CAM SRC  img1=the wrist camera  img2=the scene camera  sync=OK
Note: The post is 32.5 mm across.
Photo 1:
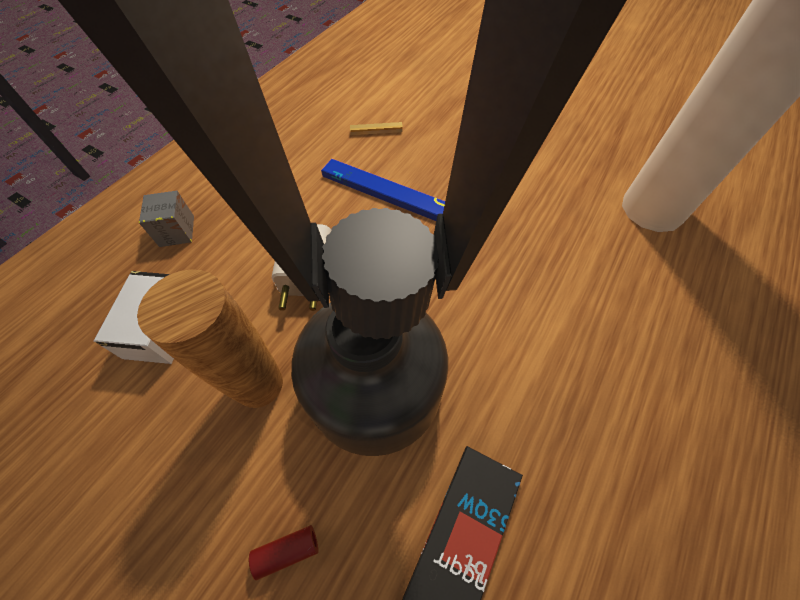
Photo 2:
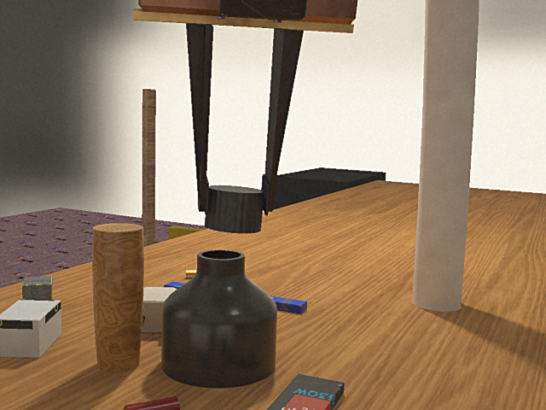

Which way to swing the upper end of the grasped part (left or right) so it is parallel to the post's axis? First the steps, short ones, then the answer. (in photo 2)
Lower end at [232, 228]
20 mm back along its center line: [235, 198]
If it were straight, that would be at [233, 198]
The difference has a component of 1.8 px right
At about 1.48 px/mm, that's 1.8 / 1.48 = 1.2 mm
Its upper end leans asin(1.2 / 20) = 3° that way, so its lower end points left
Final answer: Left

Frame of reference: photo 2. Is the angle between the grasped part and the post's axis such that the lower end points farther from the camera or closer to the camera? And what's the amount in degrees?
Closer, 1 degree

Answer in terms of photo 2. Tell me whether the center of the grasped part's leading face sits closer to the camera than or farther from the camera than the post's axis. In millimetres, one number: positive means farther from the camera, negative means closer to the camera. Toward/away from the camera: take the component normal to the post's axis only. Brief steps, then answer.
Photo 2: lower end at [232, 228], post at [221, 254]
Photo 1: lower end at [380, 293], post at [363, 326]
Let g be the gap along the axis, d the offset away from photo 2's camera, and s the offset to the right in photo 2
s ≈ 7.3 mm
In photo 2 it looks 18.1 mm out along the axis: 0.97 g + 0.22 d = 18.1
In photo 1 it looks 11.0 mm out along the axis: 0.46 g + 0.86 d - 0.22 s = 11.0
Solving: g = 17.5 mm, d = 5.3 mm
Final answer: 5.3
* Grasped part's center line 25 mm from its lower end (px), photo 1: [381, 254]
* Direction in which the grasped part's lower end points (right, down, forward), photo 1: [-0.06, 0.51, 0.86]
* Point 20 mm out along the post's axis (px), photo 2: [221, 225]
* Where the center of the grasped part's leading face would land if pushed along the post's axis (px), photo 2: [232, 252]
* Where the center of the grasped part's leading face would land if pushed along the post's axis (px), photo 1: [382, 315]

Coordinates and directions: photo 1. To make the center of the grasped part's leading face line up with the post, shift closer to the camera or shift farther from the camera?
Closer

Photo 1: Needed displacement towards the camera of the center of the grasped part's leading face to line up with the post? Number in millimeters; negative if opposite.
3.9
